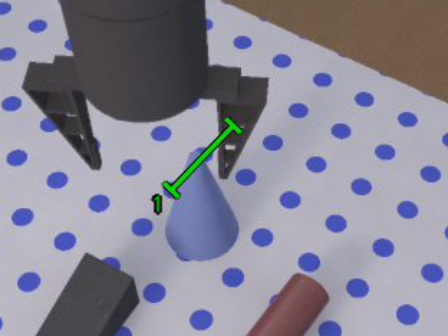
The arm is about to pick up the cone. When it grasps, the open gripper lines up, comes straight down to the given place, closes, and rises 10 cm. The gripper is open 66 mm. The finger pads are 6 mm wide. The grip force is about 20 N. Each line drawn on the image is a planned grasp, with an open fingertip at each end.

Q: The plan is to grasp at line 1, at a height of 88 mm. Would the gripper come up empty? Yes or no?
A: Yes
